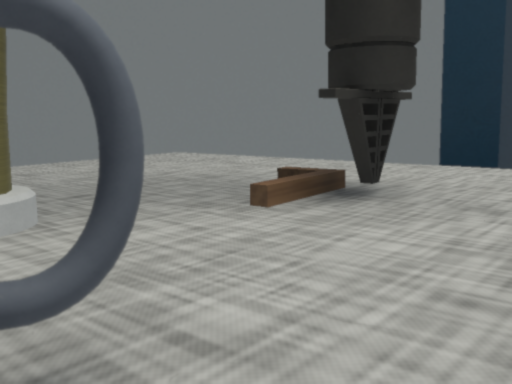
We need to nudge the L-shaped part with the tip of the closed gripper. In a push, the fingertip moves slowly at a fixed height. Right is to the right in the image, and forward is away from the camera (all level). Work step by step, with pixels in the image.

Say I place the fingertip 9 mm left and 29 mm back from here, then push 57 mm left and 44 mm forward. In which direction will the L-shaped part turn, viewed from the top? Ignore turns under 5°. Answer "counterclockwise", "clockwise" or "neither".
Center of mass: (302, 183)
Path: (366, 188) to (281, 182)
Looking along the push, its line passes 14 mm left of the center of mass.
Pushing on the left turns it clockwise.
Answer: clockwise
